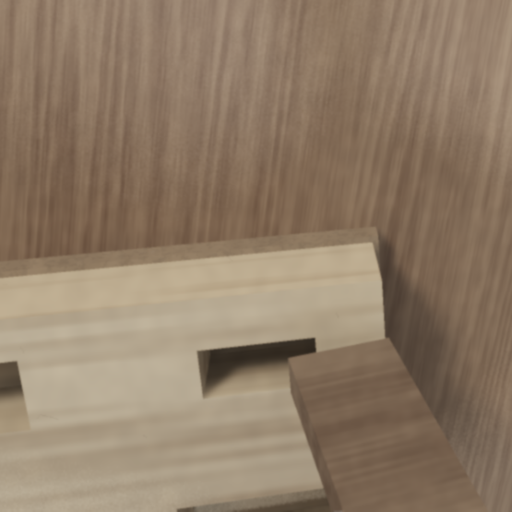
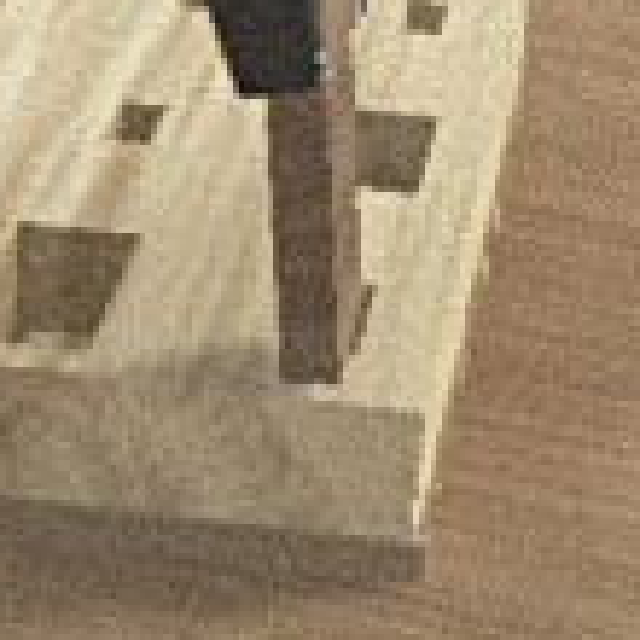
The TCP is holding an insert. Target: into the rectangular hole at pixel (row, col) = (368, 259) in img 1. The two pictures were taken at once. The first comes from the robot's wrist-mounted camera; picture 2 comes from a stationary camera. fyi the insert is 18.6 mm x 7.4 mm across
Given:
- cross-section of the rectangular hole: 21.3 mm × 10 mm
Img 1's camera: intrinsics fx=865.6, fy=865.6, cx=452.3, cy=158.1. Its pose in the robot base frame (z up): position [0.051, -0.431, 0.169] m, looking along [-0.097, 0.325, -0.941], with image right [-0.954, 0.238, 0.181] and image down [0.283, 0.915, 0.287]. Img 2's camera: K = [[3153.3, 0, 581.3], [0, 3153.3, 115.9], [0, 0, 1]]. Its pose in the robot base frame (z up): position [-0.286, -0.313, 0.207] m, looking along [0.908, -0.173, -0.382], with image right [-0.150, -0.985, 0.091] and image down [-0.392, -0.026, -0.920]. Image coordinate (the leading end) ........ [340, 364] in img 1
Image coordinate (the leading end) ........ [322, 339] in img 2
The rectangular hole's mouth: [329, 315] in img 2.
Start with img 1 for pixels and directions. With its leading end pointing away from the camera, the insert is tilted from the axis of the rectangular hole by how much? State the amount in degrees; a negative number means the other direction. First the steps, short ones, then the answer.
Leading end at [340, 364]
30 mm back along its center line: [388, 472]
If it were straight, that would be at [351, 467]
The difference has a component of 10.6 px further from the camera
At about 5.65 px/mm, that's 10.6 / 5.65 = 1.9 mm
Its rear end leans asin(1.9 / 30) = 4° that way, so its leading end points nearer to the camera
So: -4
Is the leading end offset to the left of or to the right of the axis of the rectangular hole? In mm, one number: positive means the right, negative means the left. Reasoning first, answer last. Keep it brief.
Leading end at [340, 364], rectangular hole at [259, 368]
Gap along the axis ≈ 4.0 mm
Pushed straight in, it lands at [339, 354]
Its miss has a component of 80.3 px to the right
Scale that way ≈ 5.48 px/mm
Offset = 80.3 / 5.48 = 14.7 mm
So: 14.7
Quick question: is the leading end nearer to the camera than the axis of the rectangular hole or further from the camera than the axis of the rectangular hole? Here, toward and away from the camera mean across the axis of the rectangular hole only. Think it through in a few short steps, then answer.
Img 1: leading end at [340, 364], rectangular hole at [259, 368]
Img 2: leading end at [322, 339], rectangular hole at [329, 315]
Let g be the gap along the axis, d the offset away from img 1's camera, and s the offset to the right in img 1
s ≈ 14.7 mm
In img 1 it looks -0.7 mm out along the axis: 0.5 g + 0.86 d - 0.08 s = -0.7
In img 2 it looks -3.0 mm out along the axis: 0.9 g + 0.07 d - 0.44 s = -3.0
Solving: g = 4.0 mm, d = -1.8 mm
So: Nearer
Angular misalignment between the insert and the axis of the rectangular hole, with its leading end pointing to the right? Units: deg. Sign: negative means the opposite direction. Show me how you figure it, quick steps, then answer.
Leading end at [340, 364]
30 mm back along its center line: [388, 472]
If it were straight, that would be at [351, 467]
The difference has a component of 37.5 px to the right
At about 6.64 px/mm, that's 37.5 / 6.64 = 5.6 mm
Its rear end leans asin(5.6 / 30) = 11° that way, so its leading end points to the left
So: -11
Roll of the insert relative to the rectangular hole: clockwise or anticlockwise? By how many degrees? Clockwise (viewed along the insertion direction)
Clockwise, 1°
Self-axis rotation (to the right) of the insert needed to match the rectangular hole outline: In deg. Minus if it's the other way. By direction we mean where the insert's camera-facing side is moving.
-1
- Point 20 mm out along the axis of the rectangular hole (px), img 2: [338, 175]
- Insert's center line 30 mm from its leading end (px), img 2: [312, 138]
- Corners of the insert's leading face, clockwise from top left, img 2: [305, 293], [362, 296], [340, 386], [280, 382]
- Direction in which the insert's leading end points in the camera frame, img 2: [0.00, 0.84, 0.54]
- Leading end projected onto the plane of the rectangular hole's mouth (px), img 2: [320, 367]
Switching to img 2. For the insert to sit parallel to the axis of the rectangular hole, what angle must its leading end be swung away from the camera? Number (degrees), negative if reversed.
-10
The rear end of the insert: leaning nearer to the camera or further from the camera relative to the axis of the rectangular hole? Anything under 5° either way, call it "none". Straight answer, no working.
Nearer
